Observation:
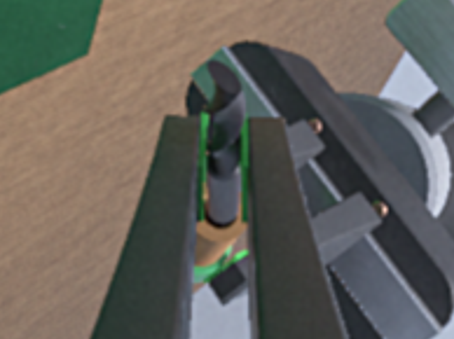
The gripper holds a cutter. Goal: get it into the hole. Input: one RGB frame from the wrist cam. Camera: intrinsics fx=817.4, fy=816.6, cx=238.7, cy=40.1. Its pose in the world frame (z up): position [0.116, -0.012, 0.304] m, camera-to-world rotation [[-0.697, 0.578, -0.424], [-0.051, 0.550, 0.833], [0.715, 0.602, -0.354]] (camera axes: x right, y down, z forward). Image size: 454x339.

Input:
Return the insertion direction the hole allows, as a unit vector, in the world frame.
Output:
[0.17, 0.97, -0.19]
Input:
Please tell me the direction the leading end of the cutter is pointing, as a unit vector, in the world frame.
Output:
[-0.10, 0.99, -0.05]
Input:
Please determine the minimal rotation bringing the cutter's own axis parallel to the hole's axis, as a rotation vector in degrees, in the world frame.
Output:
[-8, -2, -15]
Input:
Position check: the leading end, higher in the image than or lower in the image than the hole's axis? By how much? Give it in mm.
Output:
1 mm lower
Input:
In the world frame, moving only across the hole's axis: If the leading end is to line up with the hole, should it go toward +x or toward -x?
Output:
-x
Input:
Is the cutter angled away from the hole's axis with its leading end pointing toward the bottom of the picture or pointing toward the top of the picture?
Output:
up
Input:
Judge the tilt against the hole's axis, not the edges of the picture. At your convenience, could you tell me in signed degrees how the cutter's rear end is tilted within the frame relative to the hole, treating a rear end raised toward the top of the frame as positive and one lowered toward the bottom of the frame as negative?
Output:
-6°
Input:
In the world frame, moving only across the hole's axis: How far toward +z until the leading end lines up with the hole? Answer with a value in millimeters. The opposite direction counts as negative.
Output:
-1
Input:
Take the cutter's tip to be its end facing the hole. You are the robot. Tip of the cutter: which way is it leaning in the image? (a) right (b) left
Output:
a
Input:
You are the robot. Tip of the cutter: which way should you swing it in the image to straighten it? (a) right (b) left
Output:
b
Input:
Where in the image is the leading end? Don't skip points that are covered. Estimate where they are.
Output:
[223, 208]
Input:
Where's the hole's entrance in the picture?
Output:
[218, 210]
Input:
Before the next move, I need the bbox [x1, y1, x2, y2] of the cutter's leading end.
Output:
[210, 195, 235, 220]
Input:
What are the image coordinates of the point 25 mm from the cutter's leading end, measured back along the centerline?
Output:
[223, 166]
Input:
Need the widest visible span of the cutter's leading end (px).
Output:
25
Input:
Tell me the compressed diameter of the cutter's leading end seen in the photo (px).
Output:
24
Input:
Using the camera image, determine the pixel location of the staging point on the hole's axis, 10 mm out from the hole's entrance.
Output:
[234, 191]
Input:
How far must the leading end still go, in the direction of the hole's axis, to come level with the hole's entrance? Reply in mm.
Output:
4 mm
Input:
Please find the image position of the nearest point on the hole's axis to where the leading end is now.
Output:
[225, 202]
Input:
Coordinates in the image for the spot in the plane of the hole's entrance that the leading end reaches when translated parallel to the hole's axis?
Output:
[216, 216]
